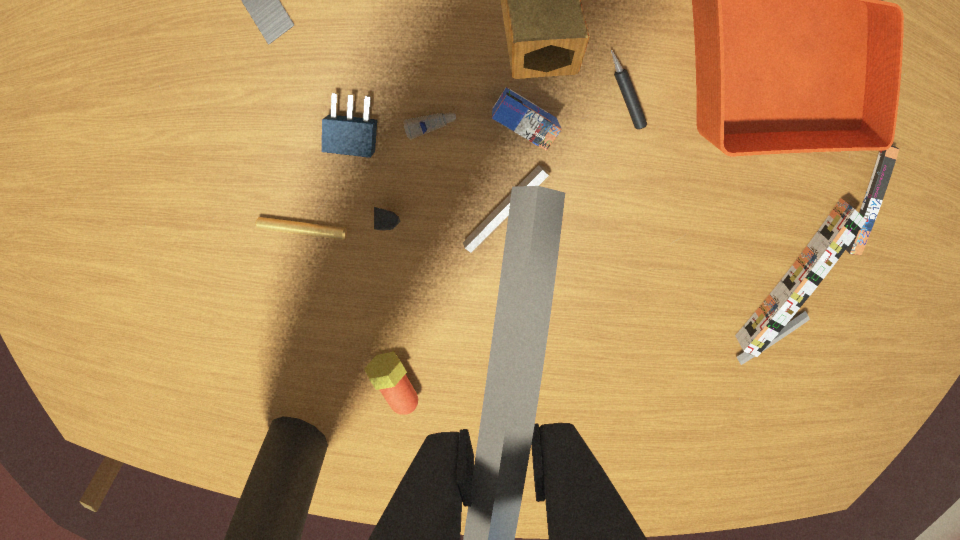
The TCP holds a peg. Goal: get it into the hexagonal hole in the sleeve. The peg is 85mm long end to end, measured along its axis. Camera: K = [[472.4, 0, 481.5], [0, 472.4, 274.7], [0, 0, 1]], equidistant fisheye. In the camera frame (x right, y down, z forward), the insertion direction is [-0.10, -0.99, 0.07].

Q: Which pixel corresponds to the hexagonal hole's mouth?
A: (548, 59)
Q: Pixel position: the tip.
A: (539, 193)
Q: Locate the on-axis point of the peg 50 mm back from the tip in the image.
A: (505, 440)
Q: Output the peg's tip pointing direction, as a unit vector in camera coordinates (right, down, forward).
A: [0.13, -0.99, 0.05]
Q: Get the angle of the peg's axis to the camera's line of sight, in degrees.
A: 76°
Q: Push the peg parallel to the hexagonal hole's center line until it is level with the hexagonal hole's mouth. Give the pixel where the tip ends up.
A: (521, 65)
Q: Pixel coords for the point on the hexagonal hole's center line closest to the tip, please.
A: (568, 188)
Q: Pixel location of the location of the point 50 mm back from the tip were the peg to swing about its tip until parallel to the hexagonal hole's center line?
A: (563, 440)
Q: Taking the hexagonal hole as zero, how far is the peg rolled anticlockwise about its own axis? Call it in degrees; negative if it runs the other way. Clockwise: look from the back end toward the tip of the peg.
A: 6
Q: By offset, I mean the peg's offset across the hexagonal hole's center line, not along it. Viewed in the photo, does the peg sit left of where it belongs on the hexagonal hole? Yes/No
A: Yes
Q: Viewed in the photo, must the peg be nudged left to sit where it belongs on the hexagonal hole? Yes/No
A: No
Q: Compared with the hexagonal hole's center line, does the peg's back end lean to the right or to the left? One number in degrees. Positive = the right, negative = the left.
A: -13
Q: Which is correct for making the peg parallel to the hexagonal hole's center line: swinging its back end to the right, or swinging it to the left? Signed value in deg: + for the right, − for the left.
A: 13
